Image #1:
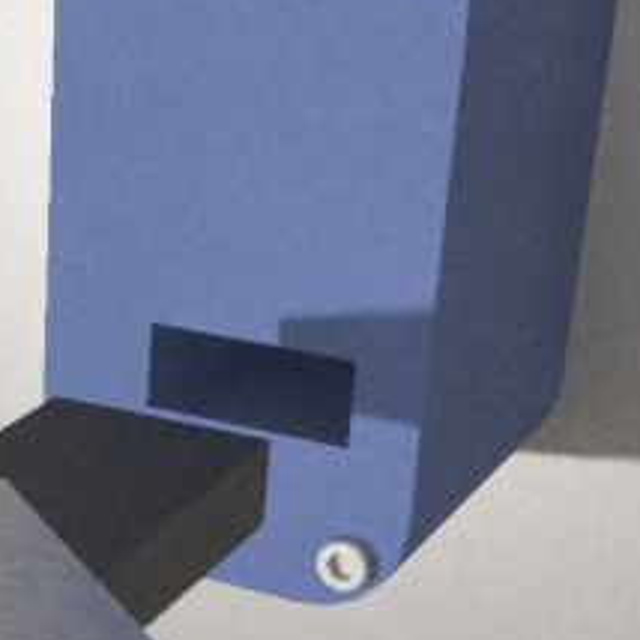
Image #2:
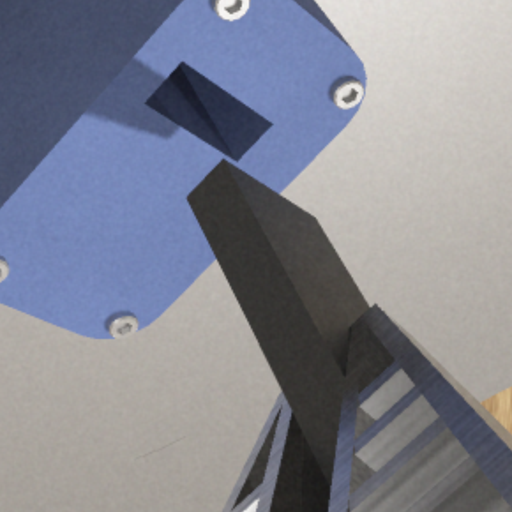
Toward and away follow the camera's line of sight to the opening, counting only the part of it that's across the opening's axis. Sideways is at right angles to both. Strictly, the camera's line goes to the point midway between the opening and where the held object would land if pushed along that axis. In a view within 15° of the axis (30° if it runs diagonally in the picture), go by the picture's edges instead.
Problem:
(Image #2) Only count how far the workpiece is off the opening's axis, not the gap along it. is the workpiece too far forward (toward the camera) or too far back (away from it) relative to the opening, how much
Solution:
too far forward, 1.8 mm
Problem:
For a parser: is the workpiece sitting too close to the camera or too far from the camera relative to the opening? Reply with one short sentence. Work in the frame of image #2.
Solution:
It is too close to the camera.
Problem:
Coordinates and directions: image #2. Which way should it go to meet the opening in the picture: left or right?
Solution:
Right
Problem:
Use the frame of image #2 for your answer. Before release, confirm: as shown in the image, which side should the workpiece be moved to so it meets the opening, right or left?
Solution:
Right
